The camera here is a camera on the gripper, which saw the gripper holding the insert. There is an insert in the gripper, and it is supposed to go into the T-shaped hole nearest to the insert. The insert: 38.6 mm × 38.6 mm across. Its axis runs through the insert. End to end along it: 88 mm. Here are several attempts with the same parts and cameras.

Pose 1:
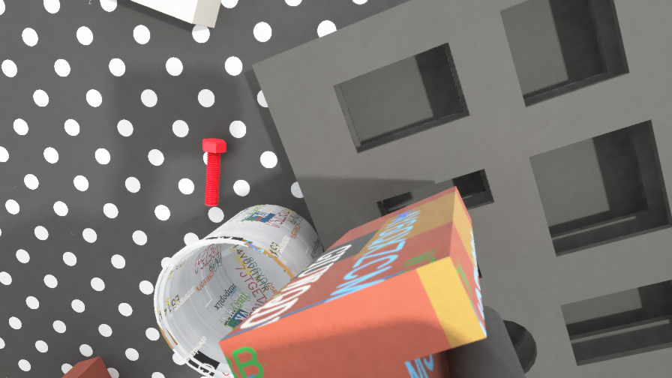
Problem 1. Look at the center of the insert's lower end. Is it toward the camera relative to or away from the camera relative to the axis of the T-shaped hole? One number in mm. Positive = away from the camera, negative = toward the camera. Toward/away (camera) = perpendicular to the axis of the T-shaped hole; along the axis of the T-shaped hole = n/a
0.9
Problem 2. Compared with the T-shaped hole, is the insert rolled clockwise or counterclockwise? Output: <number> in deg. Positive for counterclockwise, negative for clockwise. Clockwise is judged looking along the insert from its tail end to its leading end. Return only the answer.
6.8
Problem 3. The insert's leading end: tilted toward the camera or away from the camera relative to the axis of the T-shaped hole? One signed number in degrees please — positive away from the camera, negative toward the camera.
10.0
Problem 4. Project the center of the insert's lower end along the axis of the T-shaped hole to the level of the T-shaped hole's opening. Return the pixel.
(422,241)

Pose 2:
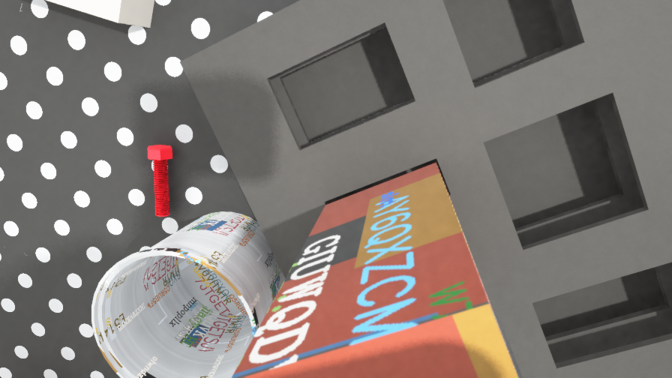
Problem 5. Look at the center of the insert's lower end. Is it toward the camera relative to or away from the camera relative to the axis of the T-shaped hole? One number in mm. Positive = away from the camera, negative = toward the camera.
0.1
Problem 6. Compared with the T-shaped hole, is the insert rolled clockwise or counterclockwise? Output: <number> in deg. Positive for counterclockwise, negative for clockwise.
0.0
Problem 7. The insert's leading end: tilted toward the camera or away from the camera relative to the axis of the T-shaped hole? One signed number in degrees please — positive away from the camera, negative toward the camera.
0.0
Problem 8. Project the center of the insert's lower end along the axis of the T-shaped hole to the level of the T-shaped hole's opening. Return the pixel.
(401,234)

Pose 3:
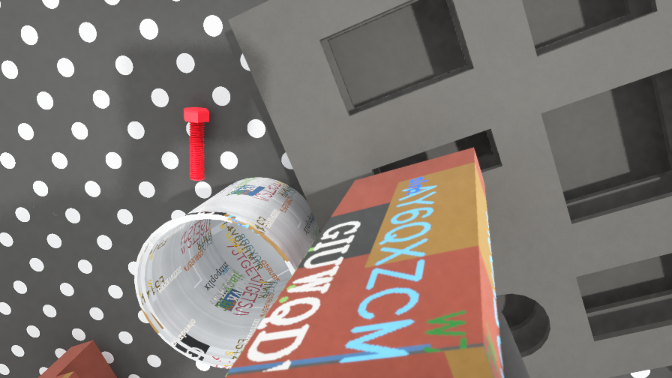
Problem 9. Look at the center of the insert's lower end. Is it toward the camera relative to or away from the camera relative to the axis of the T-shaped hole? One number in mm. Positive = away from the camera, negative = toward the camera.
1.3
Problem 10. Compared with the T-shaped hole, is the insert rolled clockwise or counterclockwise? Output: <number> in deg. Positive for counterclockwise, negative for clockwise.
-1.4
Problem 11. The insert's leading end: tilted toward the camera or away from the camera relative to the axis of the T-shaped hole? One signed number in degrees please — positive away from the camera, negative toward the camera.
-1.1
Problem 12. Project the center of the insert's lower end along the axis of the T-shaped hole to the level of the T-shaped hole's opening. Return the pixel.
(428,211)

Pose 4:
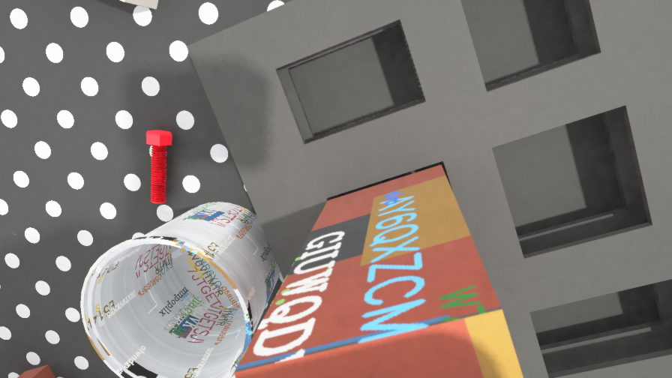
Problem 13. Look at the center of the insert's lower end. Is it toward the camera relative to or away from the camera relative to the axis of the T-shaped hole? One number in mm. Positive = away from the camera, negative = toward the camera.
0.3
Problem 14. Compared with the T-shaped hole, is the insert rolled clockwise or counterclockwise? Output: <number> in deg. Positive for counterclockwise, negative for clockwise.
0.0
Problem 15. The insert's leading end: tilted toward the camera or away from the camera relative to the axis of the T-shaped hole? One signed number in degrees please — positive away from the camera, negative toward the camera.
0.1
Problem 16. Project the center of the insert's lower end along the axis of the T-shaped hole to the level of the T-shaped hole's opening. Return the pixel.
(401,236)

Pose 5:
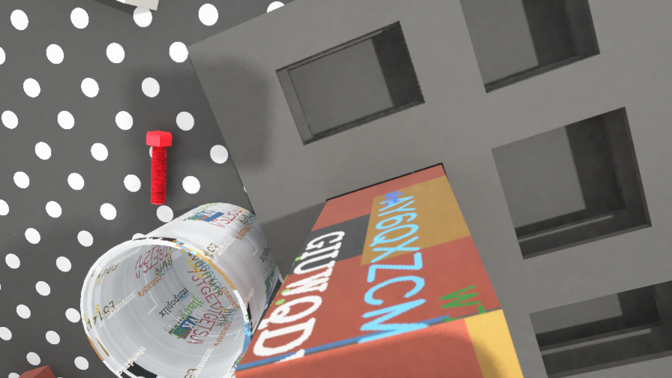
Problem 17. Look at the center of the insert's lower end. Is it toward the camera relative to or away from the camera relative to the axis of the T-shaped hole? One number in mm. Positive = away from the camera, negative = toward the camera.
0.0
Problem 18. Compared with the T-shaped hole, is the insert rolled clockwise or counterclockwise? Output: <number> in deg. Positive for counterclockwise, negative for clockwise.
0.0
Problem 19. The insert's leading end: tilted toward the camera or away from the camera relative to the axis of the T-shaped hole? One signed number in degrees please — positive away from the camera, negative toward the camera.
0.0
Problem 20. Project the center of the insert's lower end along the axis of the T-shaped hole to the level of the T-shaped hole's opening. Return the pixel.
(401,236)
